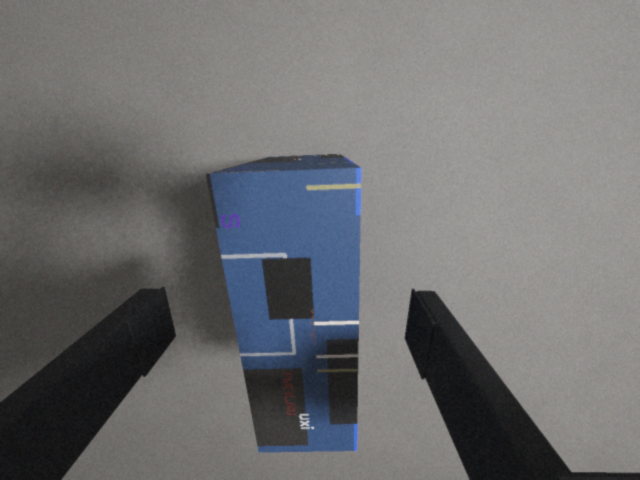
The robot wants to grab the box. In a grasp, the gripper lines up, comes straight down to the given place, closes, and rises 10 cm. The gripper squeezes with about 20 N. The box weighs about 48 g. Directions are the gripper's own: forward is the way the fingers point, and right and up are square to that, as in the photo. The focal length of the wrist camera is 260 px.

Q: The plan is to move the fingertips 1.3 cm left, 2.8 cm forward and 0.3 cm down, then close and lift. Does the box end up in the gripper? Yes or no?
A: Yes
